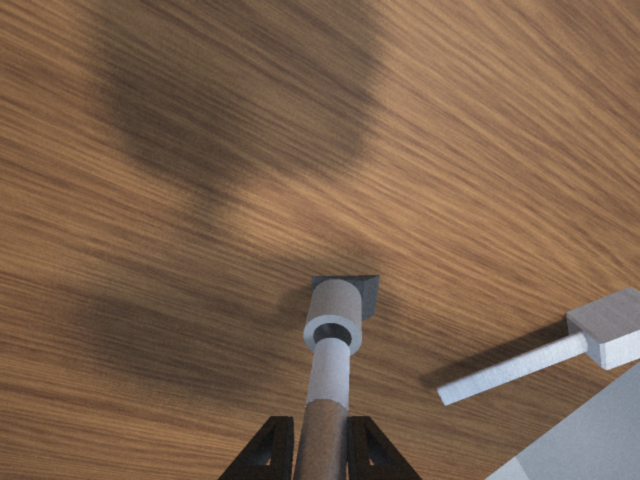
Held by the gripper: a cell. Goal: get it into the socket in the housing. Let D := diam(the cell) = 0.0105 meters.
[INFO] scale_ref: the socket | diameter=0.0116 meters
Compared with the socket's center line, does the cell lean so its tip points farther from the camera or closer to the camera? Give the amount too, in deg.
1 degree farther

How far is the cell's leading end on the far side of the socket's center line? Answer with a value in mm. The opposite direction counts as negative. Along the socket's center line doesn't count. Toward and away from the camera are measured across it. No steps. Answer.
3.7

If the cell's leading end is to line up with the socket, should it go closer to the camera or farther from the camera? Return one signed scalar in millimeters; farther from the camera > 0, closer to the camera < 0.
-3.7

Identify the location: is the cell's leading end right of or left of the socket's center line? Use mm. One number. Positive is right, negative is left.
0.4

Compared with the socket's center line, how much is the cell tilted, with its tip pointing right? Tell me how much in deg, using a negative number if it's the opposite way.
0

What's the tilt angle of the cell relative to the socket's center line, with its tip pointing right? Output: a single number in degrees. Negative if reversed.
0

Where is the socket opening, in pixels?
[332, 337]

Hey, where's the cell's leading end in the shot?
[332, 350]

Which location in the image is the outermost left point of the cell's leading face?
[315, 347]

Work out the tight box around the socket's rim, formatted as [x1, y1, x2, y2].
[313, 322, 351, 351]

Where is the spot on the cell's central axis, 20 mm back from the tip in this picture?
[326, 413]

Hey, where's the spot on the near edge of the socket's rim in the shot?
[333, 323]

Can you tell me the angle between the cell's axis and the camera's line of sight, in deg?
46

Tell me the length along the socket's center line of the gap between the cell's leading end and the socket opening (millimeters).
1.3

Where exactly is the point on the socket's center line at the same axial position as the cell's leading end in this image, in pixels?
[331, 340]

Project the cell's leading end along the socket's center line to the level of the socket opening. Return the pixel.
[332, 346]
